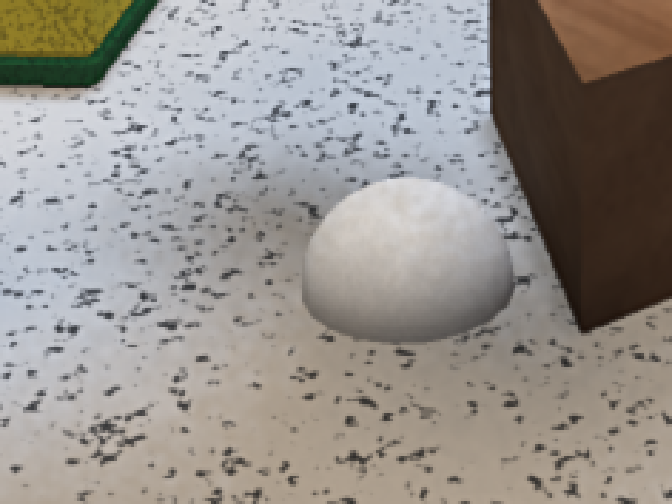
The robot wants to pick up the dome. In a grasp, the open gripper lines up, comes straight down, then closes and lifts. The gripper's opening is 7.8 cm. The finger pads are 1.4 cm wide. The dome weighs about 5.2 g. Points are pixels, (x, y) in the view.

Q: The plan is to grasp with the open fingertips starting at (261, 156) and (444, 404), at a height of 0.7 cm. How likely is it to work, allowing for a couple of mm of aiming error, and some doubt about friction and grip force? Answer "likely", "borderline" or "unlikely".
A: borderline
